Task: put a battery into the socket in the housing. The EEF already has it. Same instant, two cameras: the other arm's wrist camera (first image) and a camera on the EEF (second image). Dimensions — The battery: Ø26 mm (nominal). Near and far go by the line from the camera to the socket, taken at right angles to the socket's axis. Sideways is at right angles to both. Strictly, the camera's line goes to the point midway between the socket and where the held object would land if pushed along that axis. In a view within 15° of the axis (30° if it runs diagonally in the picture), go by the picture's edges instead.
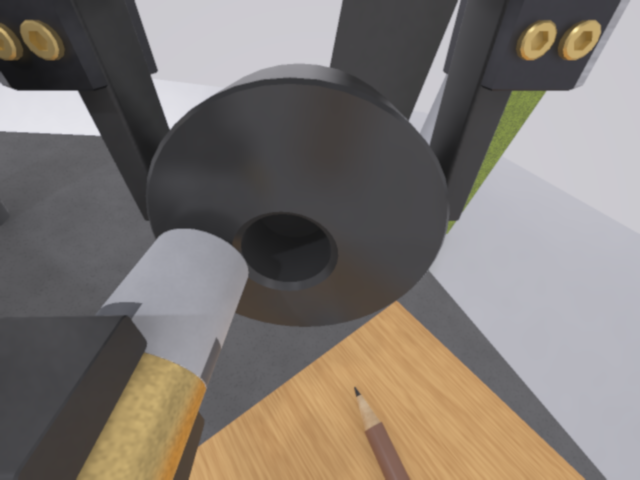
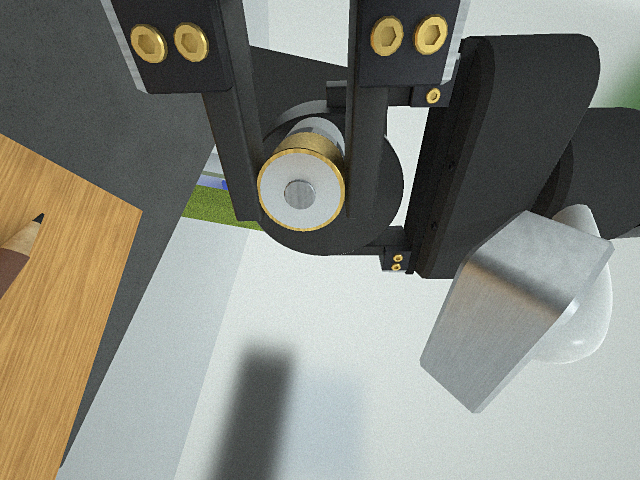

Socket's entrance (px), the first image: (285, 256)
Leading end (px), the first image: (203, 263)
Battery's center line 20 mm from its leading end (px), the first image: (166, 327)
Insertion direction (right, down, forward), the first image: [0.00, -0.62, 0.78]
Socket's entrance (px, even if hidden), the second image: (316, 191)
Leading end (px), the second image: (315, 148)
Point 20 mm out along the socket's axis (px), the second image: (315, 212)
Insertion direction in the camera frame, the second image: [0.01, -0.62, 0.78]
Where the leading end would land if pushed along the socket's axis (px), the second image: (315, 145)
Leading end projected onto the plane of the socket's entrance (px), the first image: (207, 255)

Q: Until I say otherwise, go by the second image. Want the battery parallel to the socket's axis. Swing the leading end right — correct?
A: No

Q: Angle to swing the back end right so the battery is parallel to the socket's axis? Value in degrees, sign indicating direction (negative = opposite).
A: 4

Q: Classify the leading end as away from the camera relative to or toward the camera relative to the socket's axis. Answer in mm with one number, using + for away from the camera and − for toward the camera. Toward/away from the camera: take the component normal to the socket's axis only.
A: -23

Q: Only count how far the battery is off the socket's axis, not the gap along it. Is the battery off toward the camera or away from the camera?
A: toward the camera

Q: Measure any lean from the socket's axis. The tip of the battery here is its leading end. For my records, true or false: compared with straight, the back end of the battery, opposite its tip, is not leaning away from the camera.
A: True

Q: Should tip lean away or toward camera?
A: toward

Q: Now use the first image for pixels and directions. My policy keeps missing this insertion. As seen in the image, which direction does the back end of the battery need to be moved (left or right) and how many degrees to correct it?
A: Right, 3 degrees
